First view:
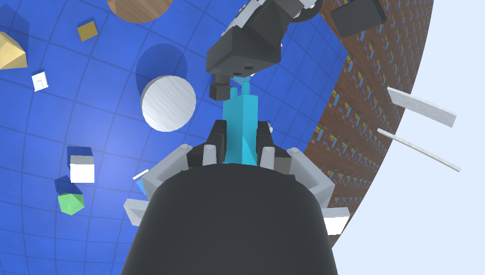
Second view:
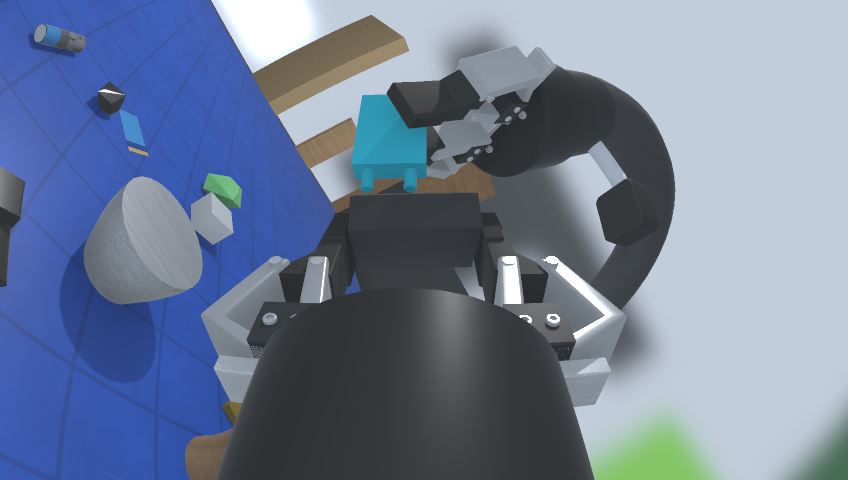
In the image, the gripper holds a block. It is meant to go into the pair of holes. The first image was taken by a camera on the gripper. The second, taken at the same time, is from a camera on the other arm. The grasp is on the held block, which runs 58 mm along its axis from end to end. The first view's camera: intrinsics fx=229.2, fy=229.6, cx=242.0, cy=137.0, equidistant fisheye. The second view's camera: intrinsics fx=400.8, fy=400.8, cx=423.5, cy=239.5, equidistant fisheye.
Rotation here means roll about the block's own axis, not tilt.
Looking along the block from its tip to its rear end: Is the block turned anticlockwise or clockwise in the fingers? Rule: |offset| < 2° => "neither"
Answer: Anticlockwise
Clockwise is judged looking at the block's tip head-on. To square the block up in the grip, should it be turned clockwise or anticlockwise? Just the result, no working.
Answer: Clockwise
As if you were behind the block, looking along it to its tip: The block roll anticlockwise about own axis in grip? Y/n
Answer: No
